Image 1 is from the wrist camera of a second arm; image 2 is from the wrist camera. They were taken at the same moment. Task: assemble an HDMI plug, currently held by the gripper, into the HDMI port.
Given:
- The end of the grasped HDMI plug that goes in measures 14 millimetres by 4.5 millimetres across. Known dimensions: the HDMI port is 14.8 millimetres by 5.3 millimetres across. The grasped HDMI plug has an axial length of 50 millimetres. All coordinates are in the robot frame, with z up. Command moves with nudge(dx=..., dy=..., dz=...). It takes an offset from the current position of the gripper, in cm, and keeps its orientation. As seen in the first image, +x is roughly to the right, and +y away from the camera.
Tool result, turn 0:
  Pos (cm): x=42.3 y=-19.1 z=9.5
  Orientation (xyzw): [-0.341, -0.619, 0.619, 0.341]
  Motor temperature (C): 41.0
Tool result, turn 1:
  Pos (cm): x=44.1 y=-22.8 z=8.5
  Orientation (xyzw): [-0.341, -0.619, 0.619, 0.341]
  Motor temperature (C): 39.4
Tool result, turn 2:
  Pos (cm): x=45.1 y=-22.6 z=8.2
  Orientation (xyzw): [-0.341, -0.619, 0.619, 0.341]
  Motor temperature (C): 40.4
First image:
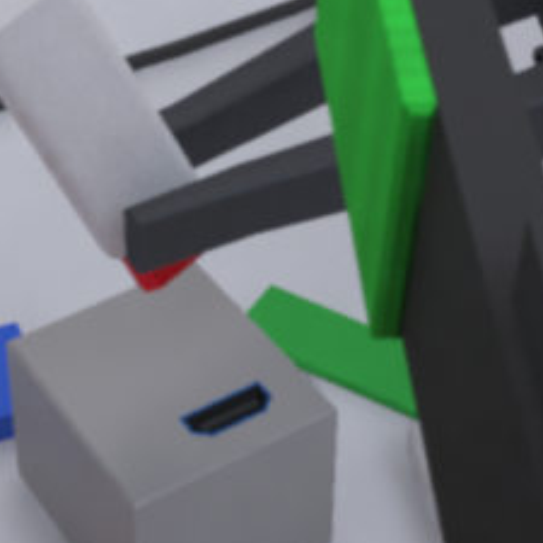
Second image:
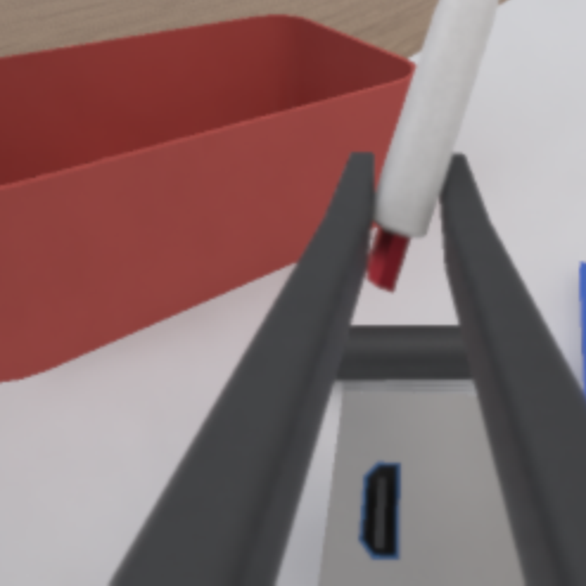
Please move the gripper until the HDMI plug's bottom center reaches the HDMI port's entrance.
nudge(dx=0.7, dy=0.6, dz=-3.7)
